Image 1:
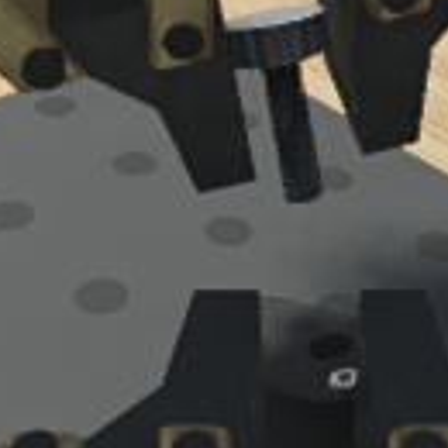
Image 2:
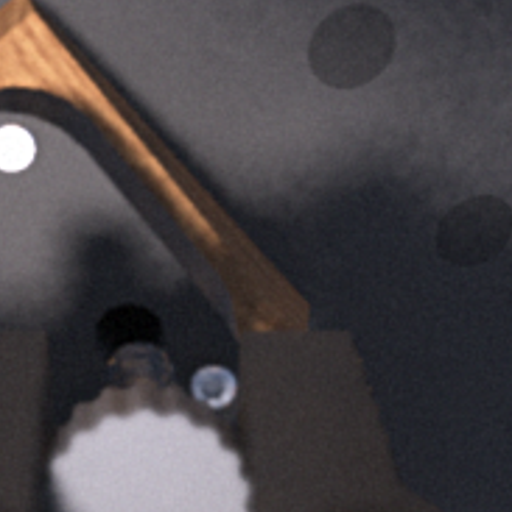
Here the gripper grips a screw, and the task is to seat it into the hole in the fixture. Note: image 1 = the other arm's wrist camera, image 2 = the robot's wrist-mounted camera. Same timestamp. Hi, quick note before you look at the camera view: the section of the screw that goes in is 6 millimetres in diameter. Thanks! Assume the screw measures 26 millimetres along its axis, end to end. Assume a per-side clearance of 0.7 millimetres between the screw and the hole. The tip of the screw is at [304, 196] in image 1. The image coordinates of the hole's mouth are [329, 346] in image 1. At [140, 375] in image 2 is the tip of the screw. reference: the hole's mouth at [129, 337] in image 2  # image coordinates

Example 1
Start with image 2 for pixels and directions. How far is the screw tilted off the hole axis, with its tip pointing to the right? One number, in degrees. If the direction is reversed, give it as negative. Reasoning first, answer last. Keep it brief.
Tip at [140, 375]
20 mm back along its center line: [144, 471]
If it were straight, that would be at [139, 471]
The difference has a component of 5.6 px to the right
At about 13.8 px/mm, that's 5.6 / 13.8 = 0.4 mm
Its tail end leans asin(0.4 / 20) = 1° that way, so its tip points to the left
Answer: -1
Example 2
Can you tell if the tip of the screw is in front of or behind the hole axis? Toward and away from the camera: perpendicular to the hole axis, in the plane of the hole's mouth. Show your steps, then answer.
Image 2: tip at [140, 375], hole at [129, 337]
Image 1: tip at [304, 196], hole at [329, 346]
Let g be the gap along the axis, d the offset away from image 2's camera, and s the offset to the right in image 2
s ≈ 1.1 mm
In image 2 it looks 3.2 mm out along the axis: 0.32 g + 0.95 d - 0.01 s = 3.2
In image 1 it looks 21.6 mm out along the axis: 0.87 g - 0.5 d + 0.03 s = 21.6
Solving: g = 22.4 mm, d = -4.2 mm
Answer: in front
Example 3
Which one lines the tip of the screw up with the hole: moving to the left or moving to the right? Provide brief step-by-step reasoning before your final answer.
Tip at [140, 375], hole at [129, 337]
Gap along the axis ≈ 22.4 mm
Pushed straight in, it lands at [140, 297]
Its miss has a component of 10.6 px to the right
Scale that way ≈ 9.95 px/mm
Offset = 10.6 / 9.95 = 1.1 mm
Answer: left
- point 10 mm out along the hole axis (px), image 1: [317, 286]
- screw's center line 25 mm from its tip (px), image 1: [273, 25]
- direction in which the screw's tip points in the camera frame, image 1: [0.17, 0.92, 0.36]
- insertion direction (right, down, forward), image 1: [0.19, 0.91, 0.36]
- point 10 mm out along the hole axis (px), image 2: [128, 372]
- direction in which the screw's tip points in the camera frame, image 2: [-0.02, -0.23, 0.97]
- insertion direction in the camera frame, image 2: [0.00, -0.23, 0.97]
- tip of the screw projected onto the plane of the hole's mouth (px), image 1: [332, 331]
